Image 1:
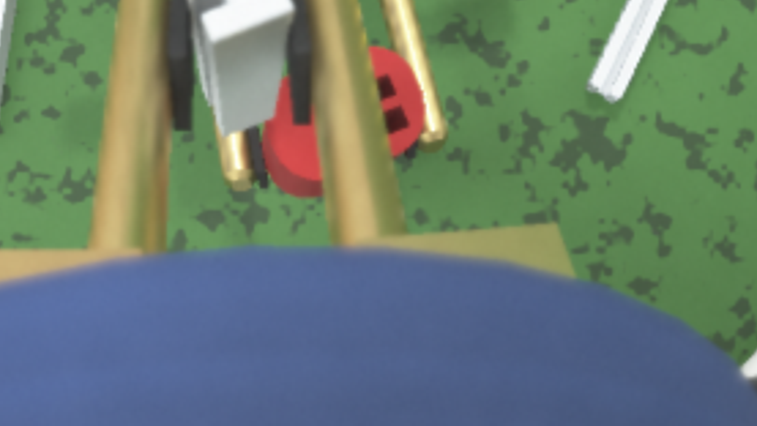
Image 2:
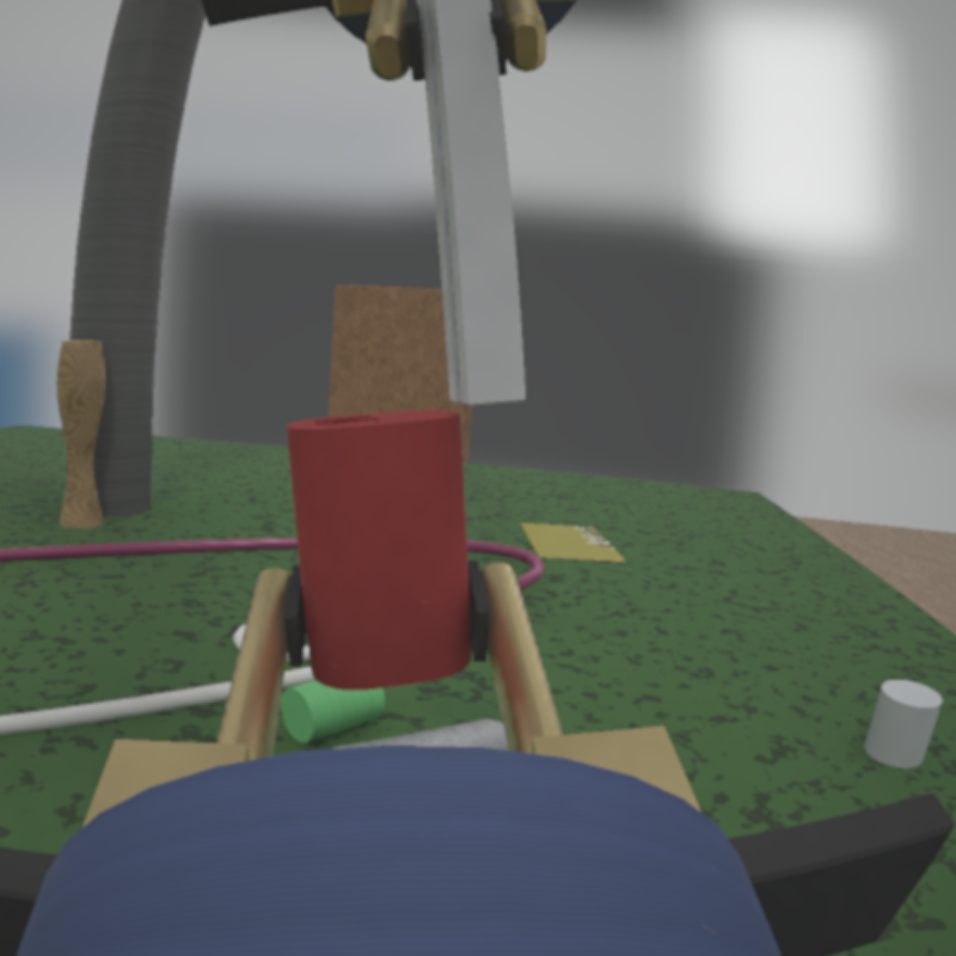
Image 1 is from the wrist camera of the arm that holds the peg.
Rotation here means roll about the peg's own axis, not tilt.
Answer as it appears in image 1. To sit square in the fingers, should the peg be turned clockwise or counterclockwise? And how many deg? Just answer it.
20° clockwise

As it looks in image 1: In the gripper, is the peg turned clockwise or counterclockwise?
counterclockwise
